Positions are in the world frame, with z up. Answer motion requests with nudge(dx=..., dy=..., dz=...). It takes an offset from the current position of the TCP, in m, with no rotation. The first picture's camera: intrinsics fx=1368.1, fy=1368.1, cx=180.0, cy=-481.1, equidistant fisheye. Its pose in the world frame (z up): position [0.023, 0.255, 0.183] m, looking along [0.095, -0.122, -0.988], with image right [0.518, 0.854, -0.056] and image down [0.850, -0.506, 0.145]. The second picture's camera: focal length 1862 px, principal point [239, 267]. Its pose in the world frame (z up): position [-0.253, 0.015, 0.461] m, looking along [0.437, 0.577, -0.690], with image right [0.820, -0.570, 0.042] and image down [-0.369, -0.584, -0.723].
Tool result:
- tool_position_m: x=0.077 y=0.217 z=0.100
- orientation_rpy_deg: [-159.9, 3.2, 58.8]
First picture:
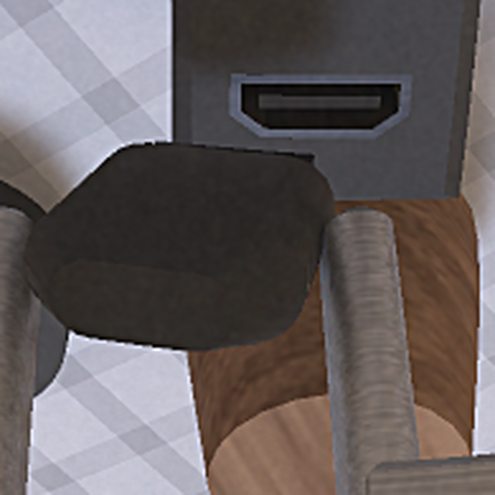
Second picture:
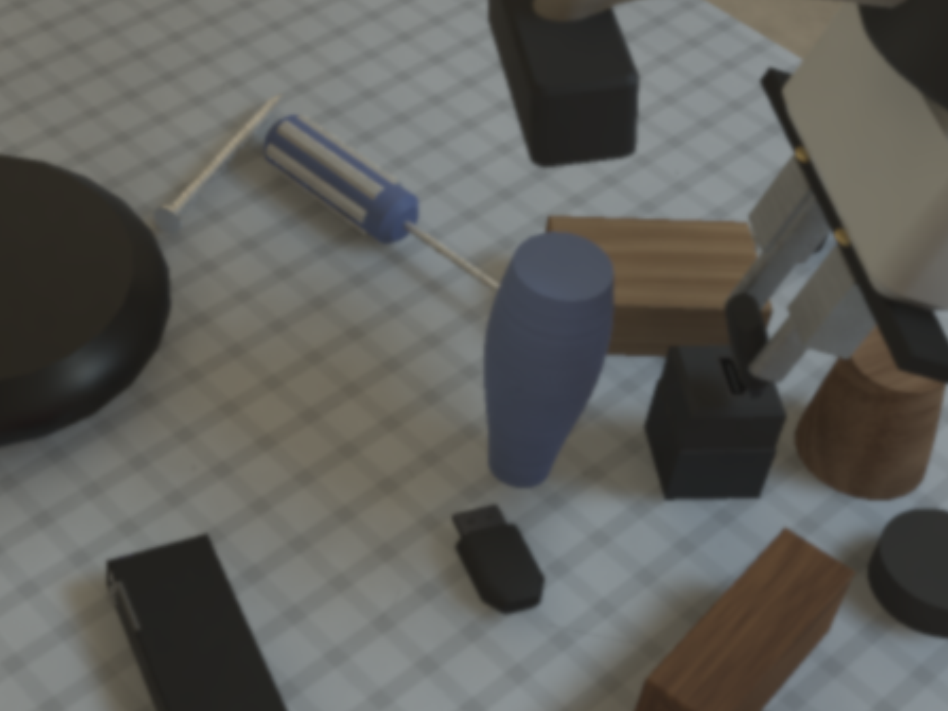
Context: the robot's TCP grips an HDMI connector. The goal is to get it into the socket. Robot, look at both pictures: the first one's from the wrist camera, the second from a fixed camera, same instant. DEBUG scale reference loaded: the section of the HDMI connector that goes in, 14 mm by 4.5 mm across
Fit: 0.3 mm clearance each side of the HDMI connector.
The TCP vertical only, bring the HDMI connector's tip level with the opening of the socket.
nudge(dx=0.000, dy=0.000, dz=-0.008)
